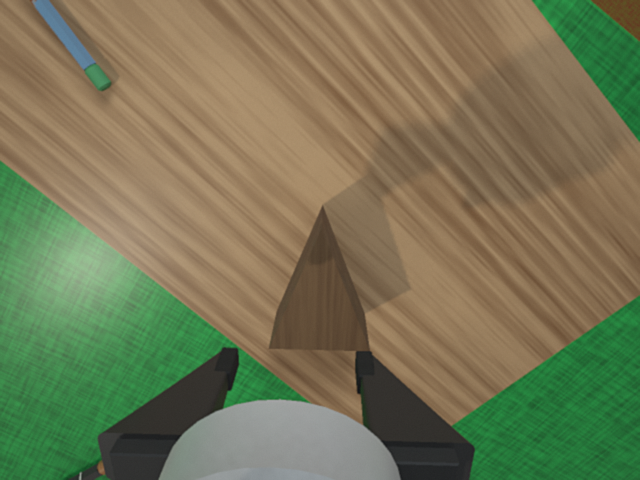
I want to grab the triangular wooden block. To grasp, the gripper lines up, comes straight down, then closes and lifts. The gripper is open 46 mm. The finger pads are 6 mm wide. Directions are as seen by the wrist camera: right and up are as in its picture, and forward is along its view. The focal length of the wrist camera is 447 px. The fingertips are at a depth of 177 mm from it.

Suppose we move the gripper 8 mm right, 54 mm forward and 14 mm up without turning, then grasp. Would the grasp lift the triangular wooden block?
Yes

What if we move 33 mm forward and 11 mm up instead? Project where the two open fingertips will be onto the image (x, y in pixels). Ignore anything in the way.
(251, 315) and (349, 318)

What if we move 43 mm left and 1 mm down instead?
(131, 358) and (246, 361)

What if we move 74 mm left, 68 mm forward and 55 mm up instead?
(126, 224) and (210, 225)

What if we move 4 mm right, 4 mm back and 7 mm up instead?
(248, 340) and (367, 343)

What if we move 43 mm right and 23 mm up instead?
(348, 298) and (464, 301)

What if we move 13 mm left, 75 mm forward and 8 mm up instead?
(241, 307) and (322, 309)

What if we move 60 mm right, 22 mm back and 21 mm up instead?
(401, 312) and (534, 315)
